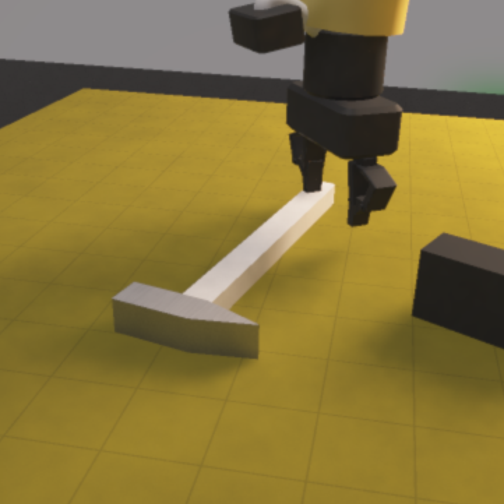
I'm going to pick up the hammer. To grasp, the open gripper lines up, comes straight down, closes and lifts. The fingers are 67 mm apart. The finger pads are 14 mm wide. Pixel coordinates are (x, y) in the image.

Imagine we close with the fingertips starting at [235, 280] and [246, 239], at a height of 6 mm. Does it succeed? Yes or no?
No
